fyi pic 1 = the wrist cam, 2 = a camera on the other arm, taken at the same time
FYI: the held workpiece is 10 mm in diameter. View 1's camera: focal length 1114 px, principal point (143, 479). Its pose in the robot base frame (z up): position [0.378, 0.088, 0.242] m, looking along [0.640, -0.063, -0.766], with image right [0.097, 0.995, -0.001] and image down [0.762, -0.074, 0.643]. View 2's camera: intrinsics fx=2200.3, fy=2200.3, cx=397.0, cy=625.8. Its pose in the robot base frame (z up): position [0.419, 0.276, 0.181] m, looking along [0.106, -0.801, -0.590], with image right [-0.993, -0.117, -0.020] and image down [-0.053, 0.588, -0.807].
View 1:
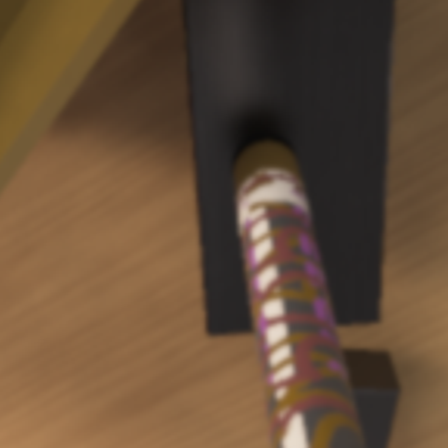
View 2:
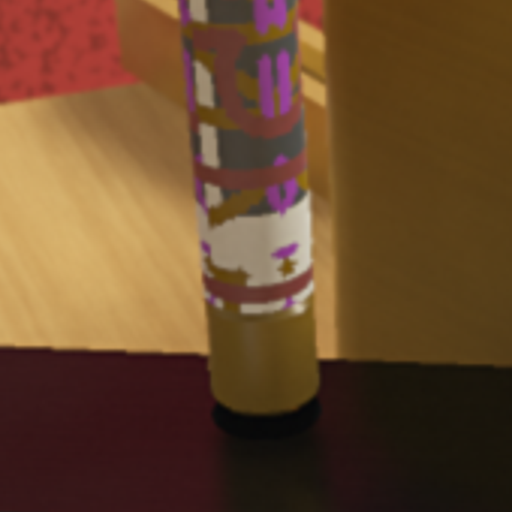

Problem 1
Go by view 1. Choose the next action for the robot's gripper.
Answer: It's lined up and straight, so slide it straight in.
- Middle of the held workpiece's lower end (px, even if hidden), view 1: (265, 169)
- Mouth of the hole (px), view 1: (264, 165)
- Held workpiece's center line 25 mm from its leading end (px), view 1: (279, 248)
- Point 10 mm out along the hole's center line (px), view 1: (269, 193)
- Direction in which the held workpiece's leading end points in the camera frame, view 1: [0.00, -0.65, 0.76]
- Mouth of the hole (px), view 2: (266, 411)
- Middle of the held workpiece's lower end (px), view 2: (266, 394)
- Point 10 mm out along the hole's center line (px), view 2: (260, 316)
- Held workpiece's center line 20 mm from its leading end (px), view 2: (251, 196)
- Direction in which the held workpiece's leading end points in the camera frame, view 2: [0.03, 0.81, 0.59]
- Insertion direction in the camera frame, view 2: [0.02, 0.81, 0.59]
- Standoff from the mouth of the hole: 1.9 mm
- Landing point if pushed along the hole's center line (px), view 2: (267, 411)
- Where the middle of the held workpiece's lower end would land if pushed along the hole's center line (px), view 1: (264, 164)

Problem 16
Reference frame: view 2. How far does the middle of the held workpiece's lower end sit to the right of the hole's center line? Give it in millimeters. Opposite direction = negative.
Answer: 0.0
